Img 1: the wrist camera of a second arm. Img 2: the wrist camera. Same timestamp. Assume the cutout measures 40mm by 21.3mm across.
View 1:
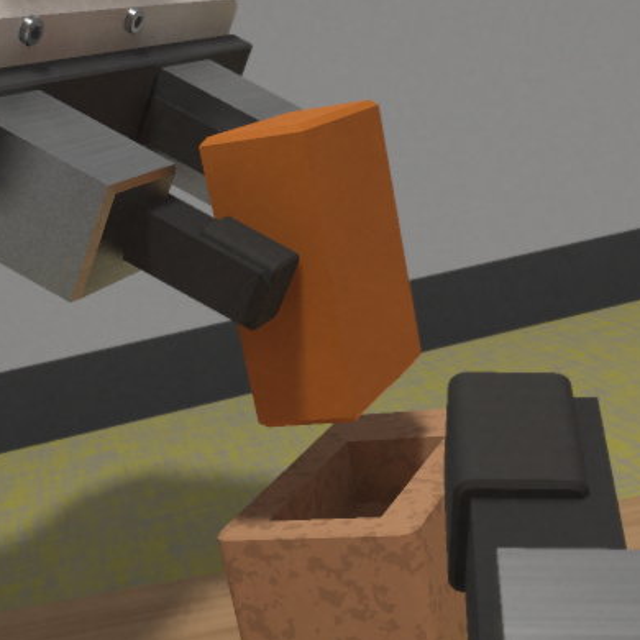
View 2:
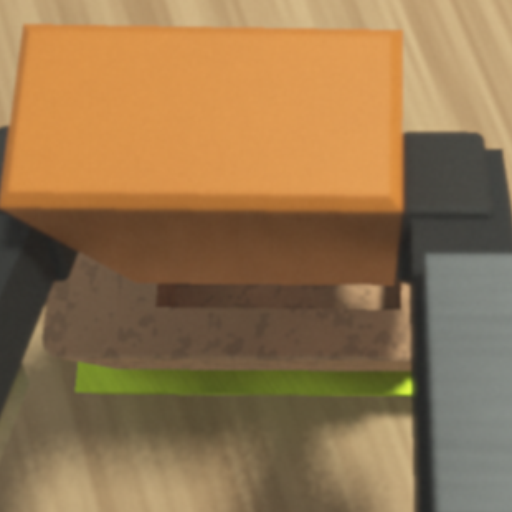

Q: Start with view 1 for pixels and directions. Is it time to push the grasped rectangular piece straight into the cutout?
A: Yes. It's lined up and straight, so slide it straight in.
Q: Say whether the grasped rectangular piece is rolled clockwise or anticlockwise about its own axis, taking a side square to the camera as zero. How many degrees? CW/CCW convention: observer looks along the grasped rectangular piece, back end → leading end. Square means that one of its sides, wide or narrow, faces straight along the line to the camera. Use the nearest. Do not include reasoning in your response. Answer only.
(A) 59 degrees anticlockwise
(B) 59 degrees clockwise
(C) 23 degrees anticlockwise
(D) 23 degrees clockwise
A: D
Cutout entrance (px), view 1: (362, 476)
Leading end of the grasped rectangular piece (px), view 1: (346, 392)
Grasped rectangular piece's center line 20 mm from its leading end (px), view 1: (325, 286)
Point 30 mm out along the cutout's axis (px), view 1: (332, 321)
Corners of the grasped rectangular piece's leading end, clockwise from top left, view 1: (269, 427), (338, 367), (414, 361), (354, 421)
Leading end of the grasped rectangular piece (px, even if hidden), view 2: (268, 223)
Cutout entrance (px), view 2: (281, 244)
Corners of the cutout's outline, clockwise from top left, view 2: (165, 180), (402, 183), (401, 309), (155, 307)
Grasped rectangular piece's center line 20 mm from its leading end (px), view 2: (250, 190)
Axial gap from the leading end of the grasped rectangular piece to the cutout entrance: 16.5 mm
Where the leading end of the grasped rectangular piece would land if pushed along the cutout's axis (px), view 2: (280, 244)
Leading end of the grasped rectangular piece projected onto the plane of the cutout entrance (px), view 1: (361, 475)
